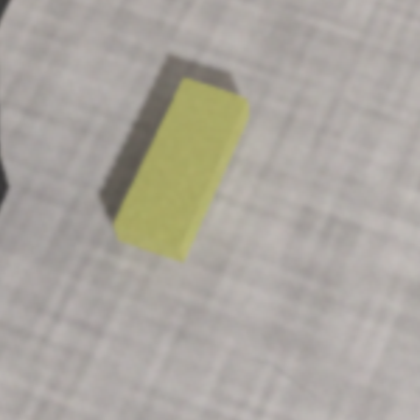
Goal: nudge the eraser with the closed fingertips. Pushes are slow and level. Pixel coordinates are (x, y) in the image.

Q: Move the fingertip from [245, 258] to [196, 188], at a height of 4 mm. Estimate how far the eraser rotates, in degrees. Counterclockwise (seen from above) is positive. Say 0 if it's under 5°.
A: -10
